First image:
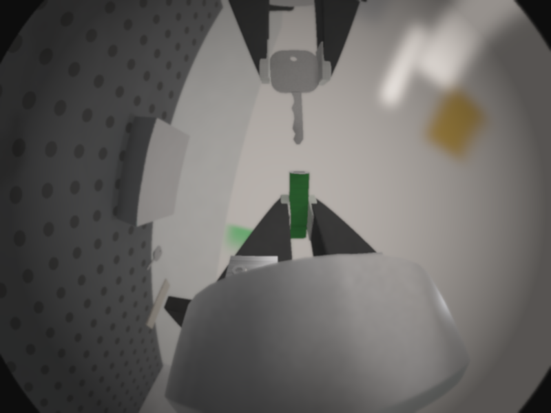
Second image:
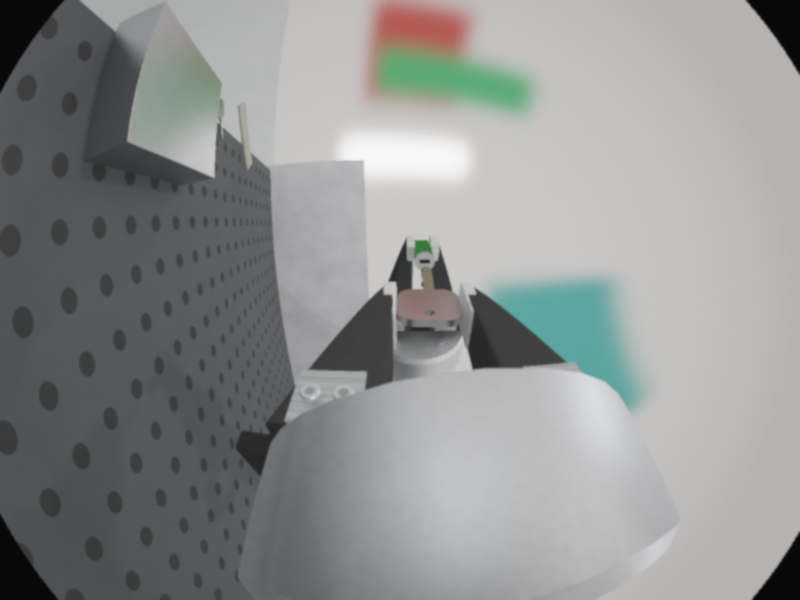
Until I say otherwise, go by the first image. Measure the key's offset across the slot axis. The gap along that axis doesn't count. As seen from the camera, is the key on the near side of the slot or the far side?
far
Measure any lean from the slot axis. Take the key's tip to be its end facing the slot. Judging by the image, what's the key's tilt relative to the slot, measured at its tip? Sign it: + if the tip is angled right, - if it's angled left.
3°
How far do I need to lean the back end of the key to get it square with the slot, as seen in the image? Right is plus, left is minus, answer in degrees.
3°
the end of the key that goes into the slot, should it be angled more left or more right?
left
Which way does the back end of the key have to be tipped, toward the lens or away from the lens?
Away from the lens
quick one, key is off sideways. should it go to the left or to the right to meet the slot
to the right
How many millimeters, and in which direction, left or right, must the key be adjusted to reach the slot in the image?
1.0 mm, right
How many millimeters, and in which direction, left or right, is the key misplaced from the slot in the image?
1.0 mm, left
